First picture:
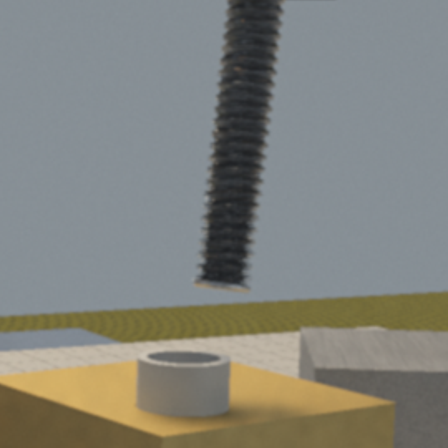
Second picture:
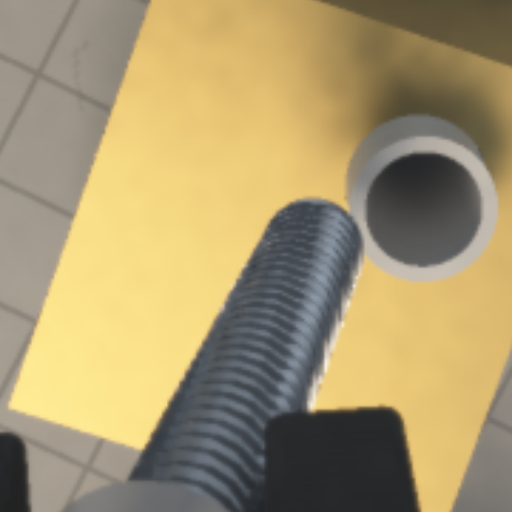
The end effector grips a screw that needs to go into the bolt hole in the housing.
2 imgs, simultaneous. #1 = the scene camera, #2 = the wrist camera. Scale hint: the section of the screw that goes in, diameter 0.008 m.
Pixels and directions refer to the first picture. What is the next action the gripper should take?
Swing the screw's tail end 5° to the left and 10° nearer to the camera, pivoting on its tip. Move the screw 4.7 mm to the left and 7.8 mm nearer to the camera. Then slide it straight in.
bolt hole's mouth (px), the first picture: (183, 357)
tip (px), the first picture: (221, 289)
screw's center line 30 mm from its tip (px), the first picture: (248, 64)
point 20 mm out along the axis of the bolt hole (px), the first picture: (188, 201)
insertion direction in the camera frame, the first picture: [-0.02, 0.99, 0.16]
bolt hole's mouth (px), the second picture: (423, 209)
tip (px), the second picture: (314, 245)
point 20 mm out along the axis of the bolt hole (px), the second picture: (452, 301)
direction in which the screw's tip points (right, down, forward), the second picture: [0.14, -0.10, 0.99]
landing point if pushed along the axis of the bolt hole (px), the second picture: (311, 212)
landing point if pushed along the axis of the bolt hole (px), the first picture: (219, 348)
